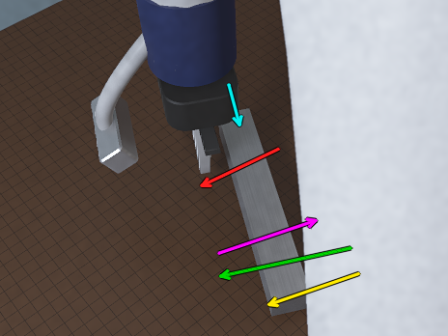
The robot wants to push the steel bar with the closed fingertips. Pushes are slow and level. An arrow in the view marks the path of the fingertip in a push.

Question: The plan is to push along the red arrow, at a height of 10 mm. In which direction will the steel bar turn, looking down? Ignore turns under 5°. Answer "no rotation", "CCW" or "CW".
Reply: CCW
